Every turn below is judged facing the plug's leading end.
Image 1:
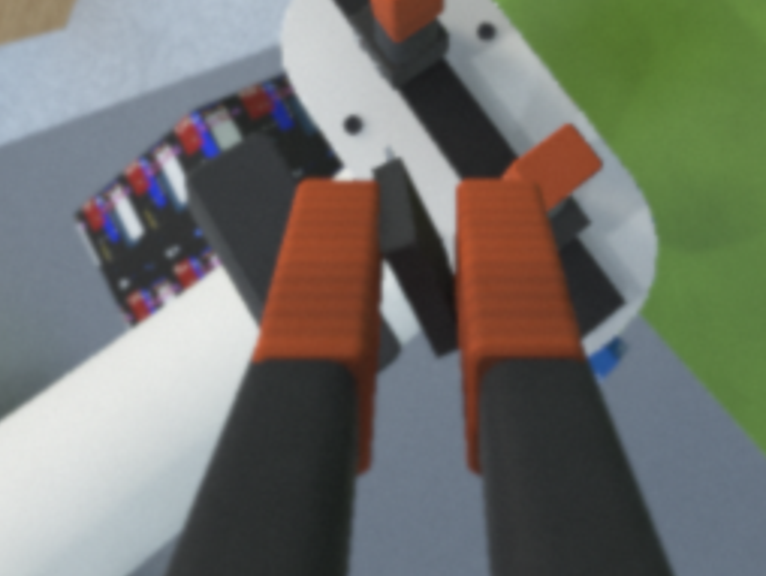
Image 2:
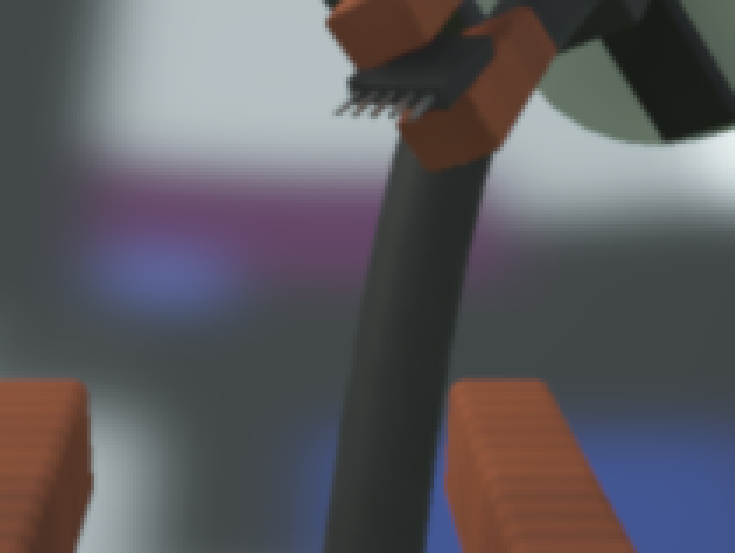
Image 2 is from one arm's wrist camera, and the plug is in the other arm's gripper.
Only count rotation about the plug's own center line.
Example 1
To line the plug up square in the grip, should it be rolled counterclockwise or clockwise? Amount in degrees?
counterclockwise, 23°
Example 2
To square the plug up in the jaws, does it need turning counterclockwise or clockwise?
counterclockwise
